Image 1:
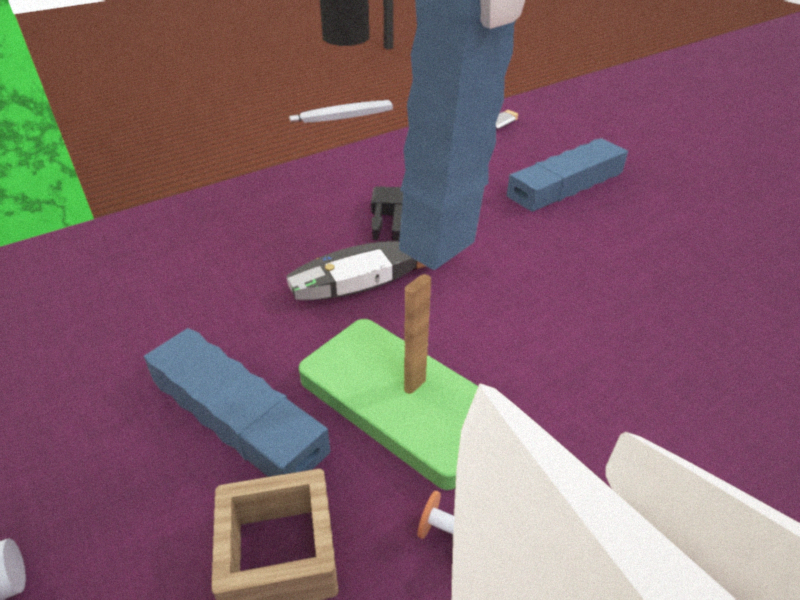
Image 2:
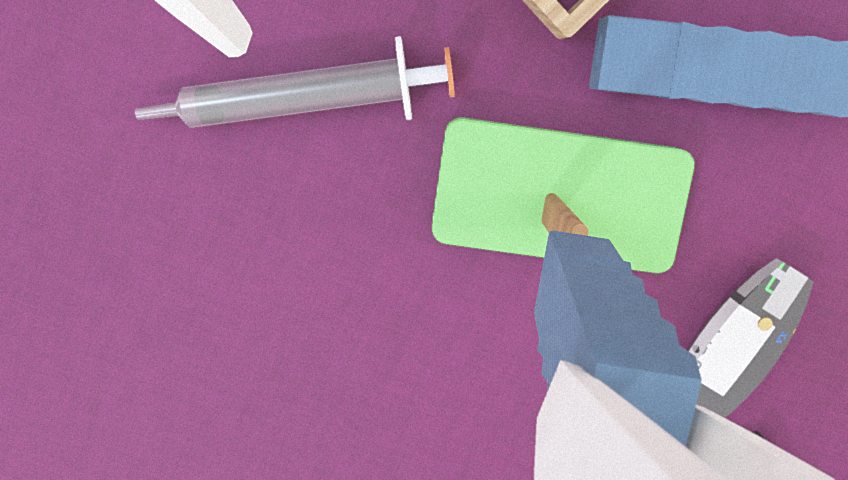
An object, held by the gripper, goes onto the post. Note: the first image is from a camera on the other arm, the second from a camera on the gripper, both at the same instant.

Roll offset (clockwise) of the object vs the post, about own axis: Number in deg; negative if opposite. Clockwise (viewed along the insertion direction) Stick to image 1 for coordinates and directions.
0

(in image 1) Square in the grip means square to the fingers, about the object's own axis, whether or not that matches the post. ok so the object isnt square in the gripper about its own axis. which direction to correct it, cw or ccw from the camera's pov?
cw

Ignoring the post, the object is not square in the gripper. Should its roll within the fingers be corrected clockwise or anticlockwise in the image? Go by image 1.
Clockwise

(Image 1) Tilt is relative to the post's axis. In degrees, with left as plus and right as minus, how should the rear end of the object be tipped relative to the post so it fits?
+4°

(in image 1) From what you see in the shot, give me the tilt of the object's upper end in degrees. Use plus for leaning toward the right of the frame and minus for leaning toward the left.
4°

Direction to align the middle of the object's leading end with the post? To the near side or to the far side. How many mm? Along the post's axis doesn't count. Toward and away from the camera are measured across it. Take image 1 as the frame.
Near side, 3 mm

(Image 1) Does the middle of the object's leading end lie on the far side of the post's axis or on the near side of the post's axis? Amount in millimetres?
Far side, 3 mm
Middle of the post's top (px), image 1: [418, 283]
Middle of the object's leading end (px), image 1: [437, 245]
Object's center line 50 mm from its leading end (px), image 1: [456, 102]
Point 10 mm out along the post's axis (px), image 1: [419, 260]
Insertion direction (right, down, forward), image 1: [-0.01, 0.76, 0.65]
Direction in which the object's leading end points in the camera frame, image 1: [-0.07, 0.74, 0.67]
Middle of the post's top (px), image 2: [577, 245]
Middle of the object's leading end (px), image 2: [572, 278]
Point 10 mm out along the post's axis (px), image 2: [584, 253]
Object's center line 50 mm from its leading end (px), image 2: [600, 352]
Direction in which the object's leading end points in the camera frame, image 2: [0.08, -0.23, 0.97]
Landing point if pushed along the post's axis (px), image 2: [562, 263]
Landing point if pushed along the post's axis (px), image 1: [435, 279]

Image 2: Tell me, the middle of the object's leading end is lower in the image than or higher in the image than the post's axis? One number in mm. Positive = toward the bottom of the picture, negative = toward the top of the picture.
+5

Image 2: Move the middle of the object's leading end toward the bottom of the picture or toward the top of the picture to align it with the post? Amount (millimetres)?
Up, 5 mm
